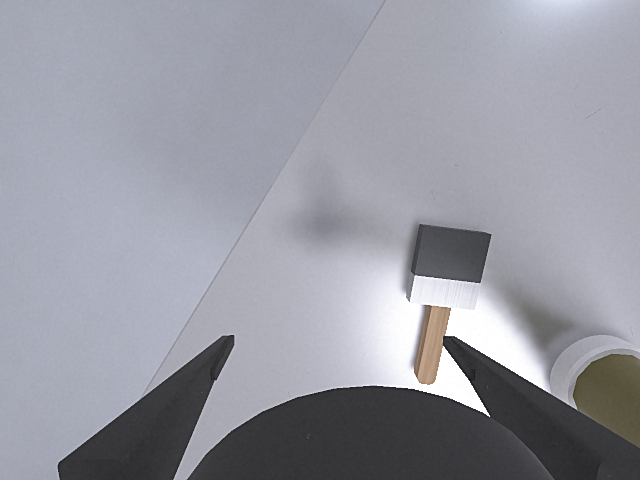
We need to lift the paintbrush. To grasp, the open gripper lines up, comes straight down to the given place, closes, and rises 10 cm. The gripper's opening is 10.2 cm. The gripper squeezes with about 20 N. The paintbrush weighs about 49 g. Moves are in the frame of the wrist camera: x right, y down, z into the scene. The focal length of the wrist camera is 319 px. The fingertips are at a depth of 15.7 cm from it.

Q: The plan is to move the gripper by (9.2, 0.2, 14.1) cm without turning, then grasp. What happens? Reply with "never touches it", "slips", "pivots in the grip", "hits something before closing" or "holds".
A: holds
